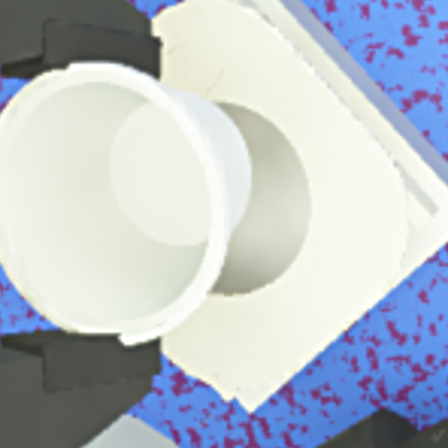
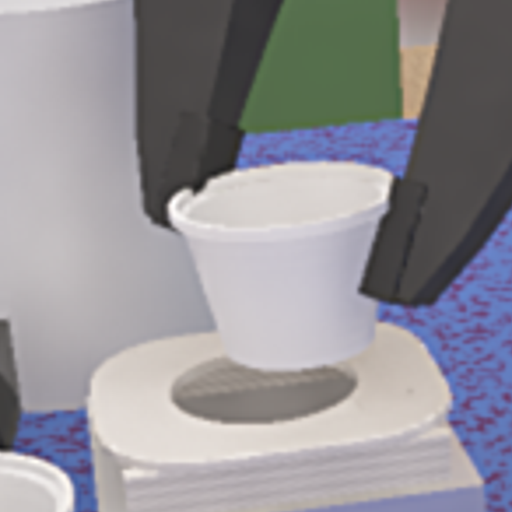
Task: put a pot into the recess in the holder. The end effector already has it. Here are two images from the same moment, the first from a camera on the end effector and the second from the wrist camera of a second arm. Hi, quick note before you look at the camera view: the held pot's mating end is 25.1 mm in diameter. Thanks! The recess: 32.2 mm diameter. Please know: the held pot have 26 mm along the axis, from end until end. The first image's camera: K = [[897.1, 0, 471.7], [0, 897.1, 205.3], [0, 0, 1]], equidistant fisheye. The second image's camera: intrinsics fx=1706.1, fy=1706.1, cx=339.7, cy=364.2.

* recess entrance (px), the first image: (218, 200)
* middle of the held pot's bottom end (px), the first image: (176, 171)
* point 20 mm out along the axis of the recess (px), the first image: (163, 224)
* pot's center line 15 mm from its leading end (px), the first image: (131, 191)
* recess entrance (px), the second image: (263, 384)
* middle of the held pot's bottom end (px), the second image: (300, 341)
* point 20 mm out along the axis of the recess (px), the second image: (254, 273)
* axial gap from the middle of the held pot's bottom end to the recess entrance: 7.6 mm
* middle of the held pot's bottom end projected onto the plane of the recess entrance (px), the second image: (303, 382)
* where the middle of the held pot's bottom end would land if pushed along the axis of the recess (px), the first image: (197, 165)
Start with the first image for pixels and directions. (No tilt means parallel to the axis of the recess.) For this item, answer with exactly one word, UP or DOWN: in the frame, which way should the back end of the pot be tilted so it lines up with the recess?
UP
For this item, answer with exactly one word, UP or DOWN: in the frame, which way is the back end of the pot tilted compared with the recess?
DOWN
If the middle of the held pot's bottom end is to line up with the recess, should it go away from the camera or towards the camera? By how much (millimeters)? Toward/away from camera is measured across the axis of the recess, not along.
1.3 mm towards
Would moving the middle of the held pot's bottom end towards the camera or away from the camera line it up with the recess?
towards
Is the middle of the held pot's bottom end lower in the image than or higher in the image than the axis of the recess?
higher
